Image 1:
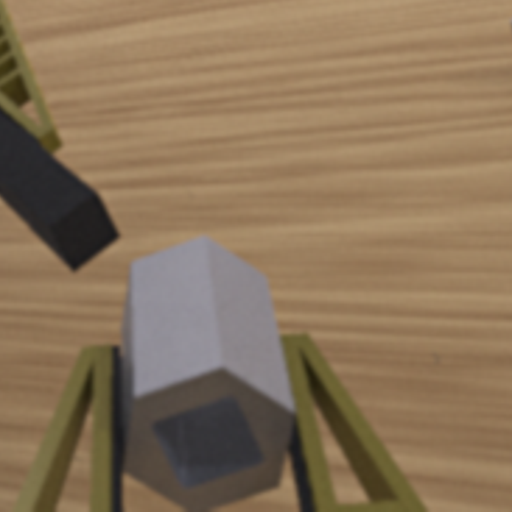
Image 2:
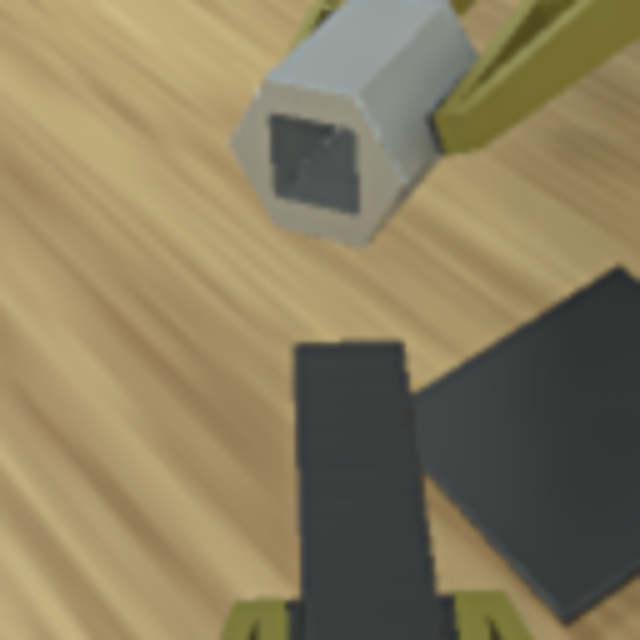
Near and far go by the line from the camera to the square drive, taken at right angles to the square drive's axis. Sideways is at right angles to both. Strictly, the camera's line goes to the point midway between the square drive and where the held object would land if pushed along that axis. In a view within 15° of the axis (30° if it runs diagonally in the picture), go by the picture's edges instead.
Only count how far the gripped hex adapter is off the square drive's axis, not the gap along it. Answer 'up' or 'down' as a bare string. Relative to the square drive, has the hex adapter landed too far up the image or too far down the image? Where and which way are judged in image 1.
up
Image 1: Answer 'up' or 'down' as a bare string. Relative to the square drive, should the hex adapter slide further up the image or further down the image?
down
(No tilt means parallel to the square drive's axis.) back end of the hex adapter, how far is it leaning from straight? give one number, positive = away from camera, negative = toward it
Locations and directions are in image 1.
-11°
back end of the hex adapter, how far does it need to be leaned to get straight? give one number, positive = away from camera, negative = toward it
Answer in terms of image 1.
+11°
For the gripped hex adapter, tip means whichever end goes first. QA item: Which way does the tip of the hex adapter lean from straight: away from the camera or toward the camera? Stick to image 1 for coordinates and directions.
The tip leans 11° away from the camera.
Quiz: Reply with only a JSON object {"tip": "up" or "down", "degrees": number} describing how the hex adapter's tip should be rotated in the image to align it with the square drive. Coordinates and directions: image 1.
{"tip": "down", "degrees": 27}
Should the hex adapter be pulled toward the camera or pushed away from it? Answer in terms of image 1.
pushed
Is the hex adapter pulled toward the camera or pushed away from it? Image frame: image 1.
pulled
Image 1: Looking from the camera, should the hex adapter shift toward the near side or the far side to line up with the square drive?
Far side
